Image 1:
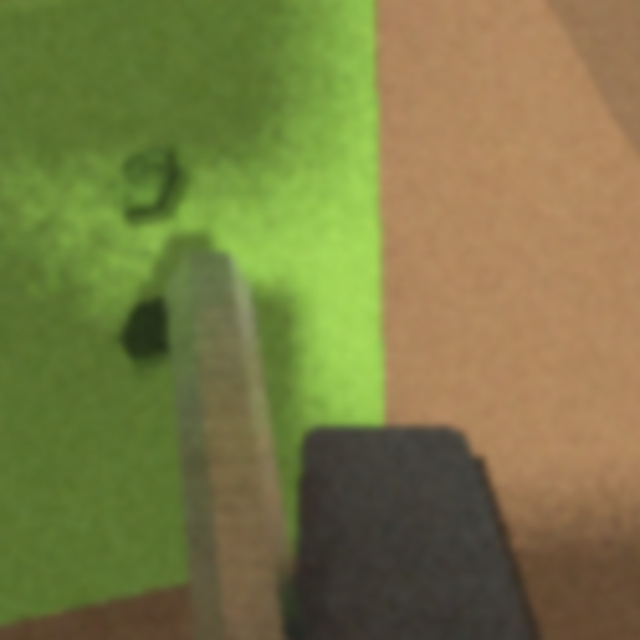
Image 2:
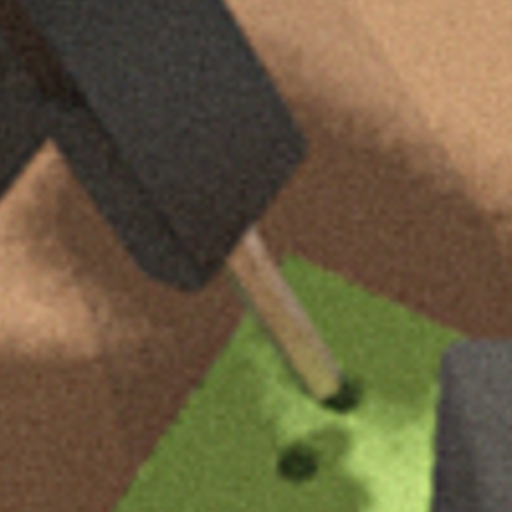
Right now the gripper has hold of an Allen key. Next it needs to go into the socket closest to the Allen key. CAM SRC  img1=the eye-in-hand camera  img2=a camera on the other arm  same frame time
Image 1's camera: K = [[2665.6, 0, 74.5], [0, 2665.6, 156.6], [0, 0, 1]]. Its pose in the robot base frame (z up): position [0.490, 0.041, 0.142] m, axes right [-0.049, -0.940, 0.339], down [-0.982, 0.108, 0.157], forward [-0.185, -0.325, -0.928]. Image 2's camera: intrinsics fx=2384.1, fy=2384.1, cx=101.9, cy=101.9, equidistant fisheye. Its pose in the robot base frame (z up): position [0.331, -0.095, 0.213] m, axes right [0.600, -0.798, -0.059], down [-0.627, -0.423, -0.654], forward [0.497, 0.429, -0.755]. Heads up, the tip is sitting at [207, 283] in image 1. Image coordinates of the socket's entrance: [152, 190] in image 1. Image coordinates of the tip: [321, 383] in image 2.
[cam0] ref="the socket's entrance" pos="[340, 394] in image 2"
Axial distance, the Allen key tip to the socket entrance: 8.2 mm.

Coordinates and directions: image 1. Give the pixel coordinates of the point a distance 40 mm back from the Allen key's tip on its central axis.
[246, 622]
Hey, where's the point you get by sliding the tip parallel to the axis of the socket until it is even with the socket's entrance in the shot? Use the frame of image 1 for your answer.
[155, 241]
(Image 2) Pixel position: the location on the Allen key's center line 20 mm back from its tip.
[250, 272]
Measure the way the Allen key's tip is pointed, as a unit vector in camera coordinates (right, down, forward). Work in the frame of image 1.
[0.00, -0.34, 0.94]
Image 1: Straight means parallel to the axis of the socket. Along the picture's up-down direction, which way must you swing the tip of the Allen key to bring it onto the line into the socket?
Downward
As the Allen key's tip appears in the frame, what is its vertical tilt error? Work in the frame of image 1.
Tip tilted up
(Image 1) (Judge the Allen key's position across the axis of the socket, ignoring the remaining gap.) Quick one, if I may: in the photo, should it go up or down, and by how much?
Up, 3.4 mm
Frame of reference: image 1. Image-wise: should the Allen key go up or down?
Up
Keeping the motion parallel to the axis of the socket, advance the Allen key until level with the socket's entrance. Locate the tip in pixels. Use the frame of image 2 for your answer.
[325, 417]
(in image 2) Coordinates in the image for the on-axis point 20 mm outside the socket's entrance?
[332, 305]
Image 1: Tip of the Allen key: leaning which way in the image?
Right
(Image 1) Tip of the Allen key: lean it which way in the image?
Left
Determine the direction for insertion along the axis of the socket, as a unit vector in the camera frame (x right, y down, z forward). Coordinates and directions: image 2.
[0.13, 0.56, 0.81]
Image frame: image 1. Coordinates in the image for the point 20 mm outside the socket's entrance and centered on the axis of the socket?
[288, 295]
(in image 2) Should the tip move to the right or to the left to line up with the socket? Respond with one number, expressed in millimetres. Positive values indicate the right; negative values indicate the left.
1.9
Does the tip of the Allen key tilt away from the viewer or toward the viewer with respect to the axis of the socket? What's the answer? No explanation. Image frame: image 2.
toward
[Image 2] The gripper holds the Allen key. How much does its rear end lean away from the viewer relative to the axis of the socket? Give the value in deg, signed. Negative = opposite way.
11
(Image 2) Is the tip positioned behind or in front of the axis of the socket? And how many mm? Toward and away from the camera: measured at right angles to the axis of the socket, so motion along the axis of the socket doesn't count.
in front, 2.8 mm
